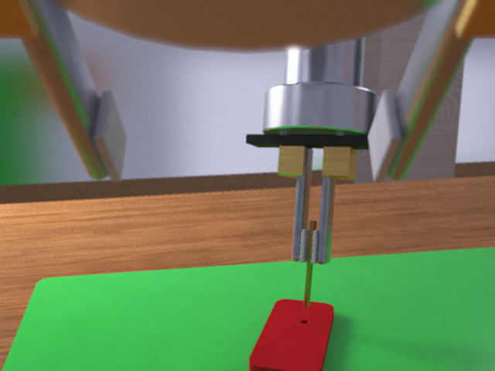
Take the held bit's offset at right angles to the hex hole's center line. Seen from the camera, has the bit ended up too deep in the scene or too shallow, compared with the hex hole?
Too deep

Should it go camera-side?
Yes.

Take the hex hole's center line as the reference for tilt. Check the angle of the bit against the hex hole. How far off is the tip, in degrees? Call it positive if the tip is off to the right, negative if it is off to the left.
-2.7°

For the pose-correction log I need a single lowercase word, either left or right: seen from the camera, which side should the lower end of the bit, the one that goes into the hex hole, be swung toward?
right

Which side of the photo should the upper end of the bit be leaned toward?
The left.
